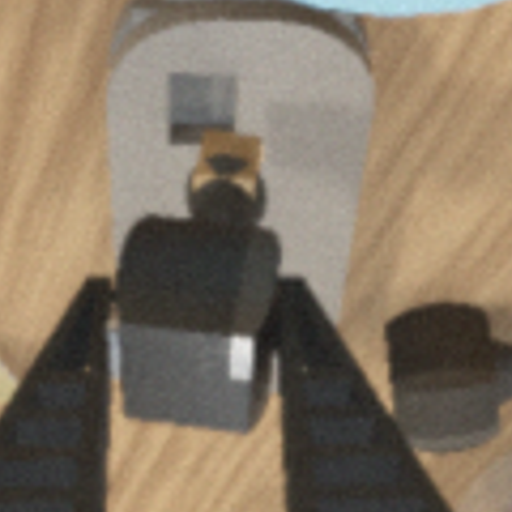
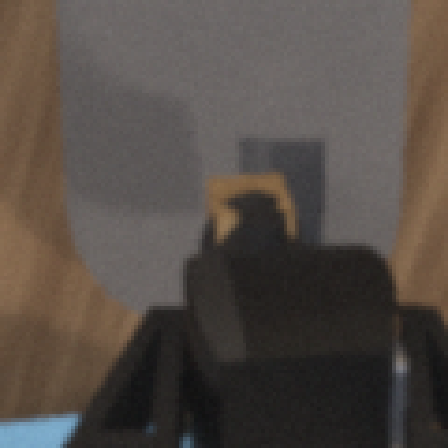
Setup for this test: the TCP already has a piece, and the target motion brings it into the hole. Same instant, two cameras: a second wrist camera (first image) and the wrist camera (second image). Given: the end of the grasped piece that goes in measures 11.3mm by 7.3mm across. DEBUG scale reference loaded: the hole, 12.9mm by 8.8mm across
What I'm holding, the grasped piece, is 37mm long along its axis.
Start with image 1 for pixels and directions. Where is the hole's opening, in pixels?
(203, 110)
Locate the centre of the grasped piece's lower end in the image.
(232, 166)
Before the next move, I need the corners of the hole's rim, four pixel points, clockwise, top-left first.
(169, 73), (239, 74), (235, 145), (169, 144)
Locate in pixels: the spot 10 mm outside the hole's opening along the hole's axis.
(203, 167)
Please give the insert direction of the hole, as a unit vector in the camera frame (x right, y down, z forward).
[-0.03, -0.83, 0.56]
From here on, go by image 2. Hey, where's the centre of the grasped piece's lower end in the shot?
(243, 224)
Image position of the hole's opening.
(281, 198)
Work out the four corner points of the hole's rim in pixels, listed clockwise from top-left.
(238, 138), (325, 140), (322, 257), (238, 256)
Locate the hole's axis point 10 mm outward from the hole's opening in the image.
(281, 235)
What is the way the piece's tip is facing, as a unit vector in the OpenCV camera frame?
[-0.20, -0.57, 0.79]
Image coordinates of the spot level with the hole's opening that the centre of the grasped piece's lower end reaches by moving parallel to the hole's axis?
(245, 192)
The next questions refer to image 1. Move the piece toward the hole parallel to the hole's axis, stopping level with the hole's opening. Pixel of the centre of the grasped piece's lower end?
(231, 114)
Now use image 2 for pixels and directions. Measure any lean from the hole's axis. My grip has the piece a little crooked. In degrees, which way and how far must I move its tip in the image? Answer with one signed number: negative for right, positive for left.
-10°
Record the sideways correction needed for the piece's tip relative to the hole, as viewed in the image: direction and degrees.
Right, 10°
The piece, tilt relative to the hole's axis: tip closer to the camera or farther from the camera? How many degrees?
7° closer
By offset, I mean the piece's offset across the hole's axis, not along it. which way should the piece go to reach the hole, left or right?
right
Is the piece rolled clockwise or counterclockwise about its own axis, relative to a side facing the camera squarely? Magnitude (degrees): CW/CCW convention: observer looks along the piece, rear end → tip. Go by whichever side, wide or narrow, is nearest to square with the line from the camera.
14° clockwise
